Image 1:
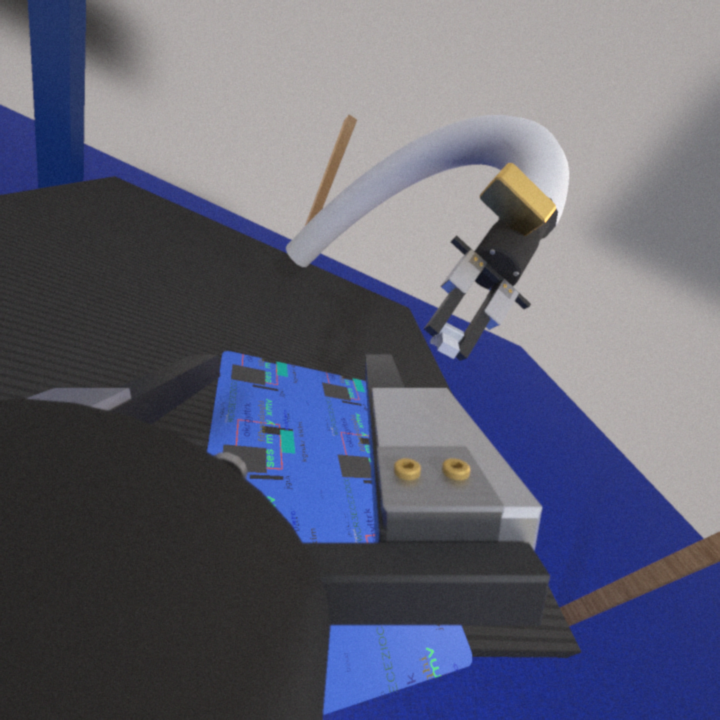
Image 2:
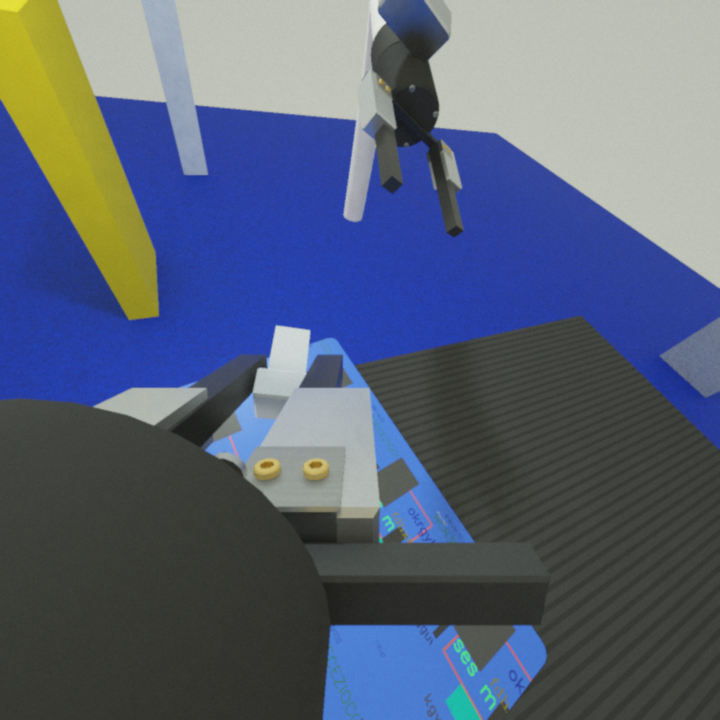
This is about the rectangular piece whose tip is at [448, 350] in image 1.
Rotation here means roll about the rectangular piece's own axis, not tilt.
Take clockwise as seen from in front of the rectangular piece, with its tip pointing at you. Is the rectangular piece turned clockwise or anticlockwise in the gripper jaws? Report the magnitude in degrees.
Anticlockwise, 13°

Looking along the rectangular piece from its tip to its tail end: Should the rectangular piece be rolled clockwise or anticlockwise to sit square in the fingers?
Clockwise
